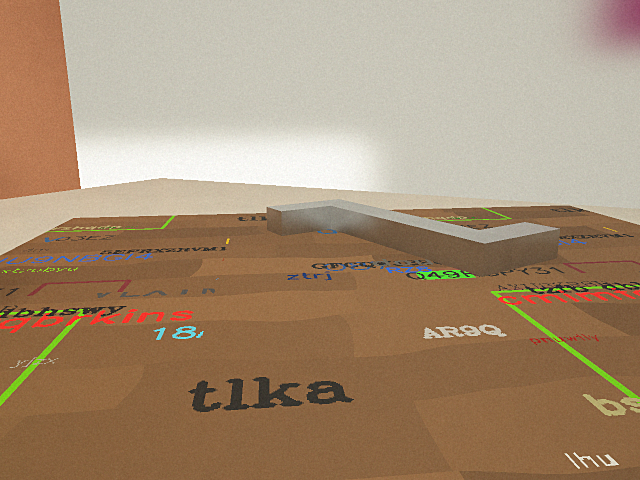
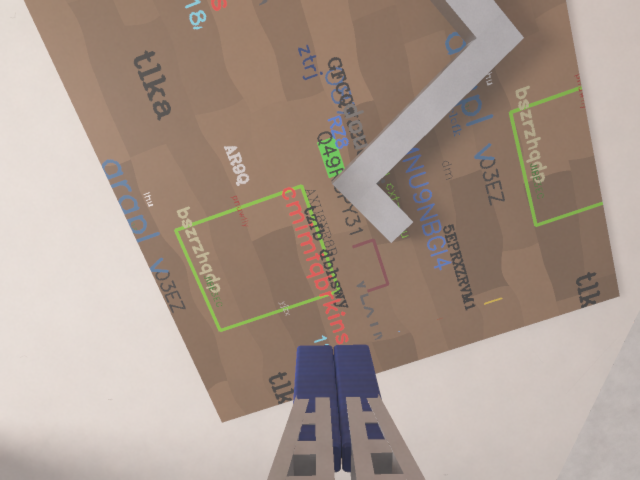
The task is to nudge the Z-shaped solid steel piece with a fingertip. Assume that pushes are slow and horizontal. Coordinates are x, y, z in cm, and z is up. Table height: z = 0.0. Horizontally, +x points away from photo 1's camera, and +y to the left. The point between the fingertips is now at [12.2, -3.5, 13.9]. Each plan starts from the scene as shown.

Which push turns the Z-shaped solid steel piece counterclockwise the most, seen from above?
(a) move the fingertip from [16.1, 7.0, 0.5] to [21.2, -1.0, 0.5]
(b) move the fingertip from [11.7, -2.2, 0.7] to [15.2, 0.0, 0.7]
(a)

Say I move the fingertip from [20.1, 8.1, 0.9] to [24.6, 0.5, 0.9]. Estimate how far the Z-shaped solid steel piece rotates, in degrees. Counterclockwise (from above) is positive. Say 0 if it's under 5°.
-41

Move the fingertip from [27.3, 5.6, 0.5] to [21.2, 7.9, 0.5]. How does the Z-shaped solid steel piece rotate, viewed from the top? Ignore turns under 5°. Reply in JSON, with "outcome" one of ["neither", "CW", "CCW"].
{"outcome": "CCW"}

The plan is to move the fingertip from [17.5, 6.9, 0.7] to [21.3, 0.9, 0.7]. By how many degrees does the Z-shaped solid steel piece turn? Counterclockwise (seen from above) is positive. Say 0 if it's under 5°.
-33

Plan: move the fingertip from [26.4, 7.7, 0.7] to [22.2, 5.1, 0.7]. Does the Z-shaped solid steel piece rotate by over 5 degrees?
No.

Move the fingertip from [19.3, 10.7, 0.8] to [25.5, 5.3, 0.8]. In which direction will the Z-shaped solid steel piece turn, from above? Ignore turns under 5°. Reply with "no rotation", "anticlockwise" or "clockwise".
clockwise

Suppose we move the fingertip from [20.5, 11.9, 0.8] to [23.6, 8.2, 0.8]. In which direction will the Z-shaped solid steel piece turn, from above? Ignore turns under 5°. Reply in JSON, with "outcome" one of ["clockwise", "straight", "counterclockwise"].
{"outcome": "clockwise"}

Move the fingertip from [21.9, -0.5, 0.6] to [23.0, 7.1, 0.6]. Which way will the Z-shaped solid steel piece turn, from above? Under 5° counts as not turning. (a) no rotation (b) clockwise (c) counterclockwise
c

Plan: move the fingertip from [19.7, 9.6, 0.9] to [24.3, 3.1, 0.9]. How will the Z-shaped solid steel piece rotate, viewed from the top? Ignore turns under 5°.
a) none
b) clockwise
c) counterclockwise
b

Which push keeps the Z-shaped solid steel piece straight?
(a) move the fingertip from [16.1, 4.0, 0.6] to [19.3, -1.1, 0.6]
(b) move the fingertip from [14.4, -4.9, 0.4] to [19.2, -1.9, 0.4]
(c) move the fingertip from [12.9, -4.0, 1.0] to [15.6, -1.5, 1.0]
(c)
